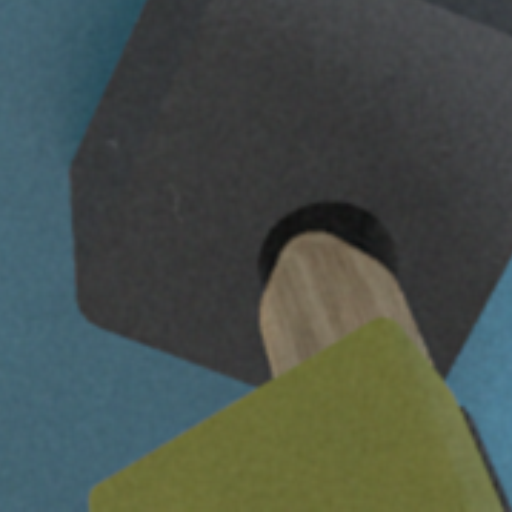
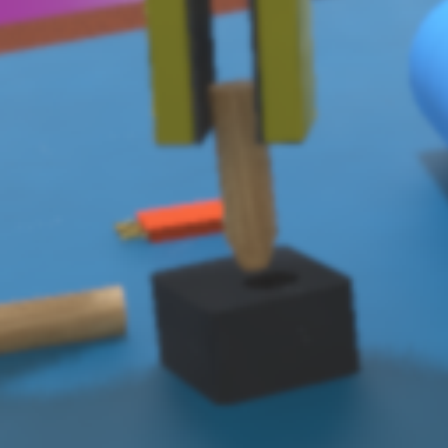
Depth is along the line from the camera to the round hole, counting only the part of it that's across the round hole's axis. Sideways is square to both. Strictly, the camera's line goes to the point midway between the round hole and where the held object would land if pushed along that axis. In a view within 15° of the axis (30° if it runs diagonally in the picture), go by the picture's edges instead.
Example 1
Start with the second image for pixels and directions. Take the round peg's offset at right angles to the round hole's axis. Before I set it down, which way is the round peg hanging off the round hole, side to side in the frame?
Left
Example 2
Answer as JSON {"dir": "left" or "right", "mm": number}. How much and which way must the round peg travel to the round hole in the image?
{"dir": "right", "mm": 3}
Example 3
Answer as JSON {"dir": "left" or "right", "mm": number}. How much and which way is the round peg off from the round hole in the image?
{"dir": "left", "mm": 3}
